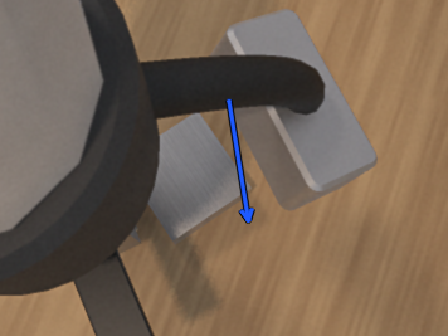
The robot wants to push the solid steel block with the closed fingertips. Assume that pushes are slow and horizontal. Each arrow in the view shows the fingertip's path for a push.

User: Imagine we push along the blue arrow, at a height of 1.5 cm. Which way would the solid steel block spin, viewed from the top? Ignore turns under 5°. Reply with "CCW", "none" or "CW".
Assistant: CW

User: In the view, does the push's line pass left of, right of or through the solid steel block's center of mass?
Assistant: Right of it

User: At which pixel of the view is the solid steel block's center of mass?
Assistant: [186, 178]

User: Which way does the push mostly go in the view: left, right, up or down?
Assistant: down

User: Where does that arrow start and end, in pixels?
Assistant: From [228, 100] to [248, 220]
